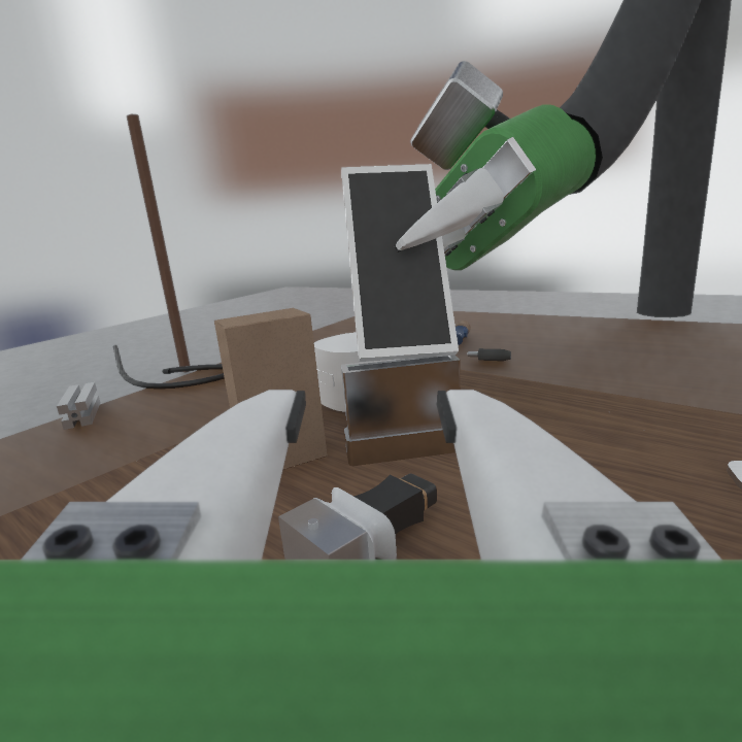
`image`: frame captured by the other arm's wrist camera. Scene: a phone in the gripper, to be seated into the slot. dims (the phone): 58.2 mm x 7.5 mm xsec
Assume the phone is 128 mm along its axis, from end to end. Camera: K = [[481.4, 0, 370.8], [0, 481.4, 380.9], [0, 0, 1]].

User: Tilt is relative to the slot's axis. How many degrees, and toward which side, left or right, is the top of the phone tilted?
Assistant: 3 degrees, left
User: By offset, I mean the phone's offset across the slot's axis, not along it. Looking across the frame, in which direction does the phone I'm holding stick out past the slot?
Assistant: To the right.
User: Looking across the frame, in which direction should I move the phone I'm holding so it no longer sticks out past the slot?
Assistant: To the left.
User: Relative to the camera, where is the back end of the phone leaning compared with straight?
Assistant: Away from the camera
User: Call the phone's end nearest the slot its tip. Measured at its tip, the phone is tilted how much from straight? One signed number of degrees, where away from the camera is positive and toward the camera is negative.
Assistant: -33°
